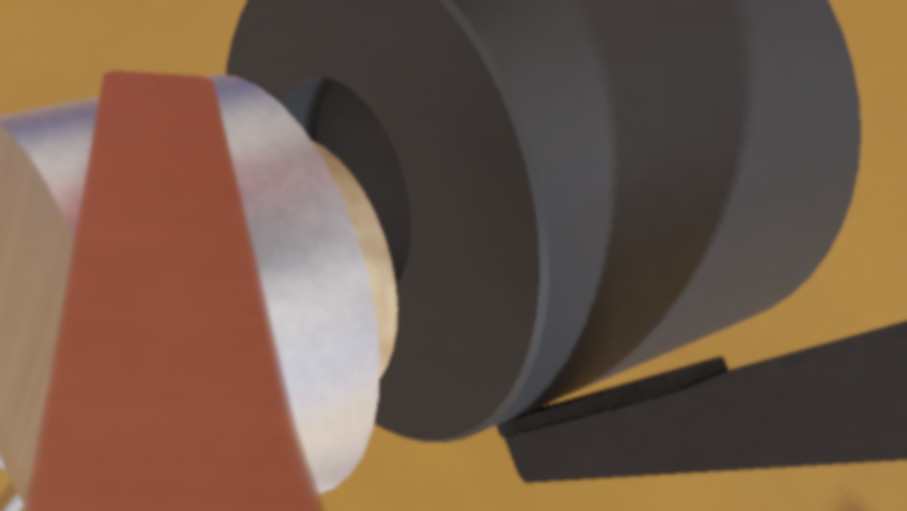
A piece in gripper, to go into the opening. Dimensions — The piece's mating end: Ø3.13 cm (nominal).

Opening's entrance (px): (335, 191)
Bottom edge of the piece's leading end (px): (350, 395)
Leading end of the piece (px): (314, 268)

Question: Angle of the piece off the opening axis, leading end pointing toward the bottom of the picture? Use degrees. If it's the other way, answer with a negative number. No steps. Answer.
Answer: 2

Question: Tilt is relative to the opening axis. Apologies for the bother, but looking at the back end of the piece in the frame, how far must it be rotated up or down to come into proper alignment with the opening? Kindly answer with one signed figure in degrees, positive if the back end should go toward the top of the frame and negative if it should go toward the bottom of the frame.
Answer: -2°
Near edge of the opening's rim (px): (401, 168)
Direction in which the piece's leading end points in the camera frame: [0.88, -0.22, 0.41]
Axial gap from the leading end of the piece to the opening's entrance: 24.5 mm
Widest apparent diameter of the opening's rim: 234 px
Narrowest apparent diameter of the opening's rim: 129 px

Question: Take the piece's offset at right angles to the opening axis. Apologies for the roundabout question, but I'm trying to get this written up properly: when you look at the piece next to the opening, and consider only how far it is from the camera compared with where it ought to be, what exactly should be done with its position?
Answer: Move it farther from the camera

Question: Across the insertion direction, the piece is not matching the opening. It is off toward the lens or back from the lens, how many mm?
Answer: Toward the lens, 29.1 mm.
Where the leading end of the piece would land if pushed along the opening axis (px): (480, 214)
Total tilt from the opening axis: 2°
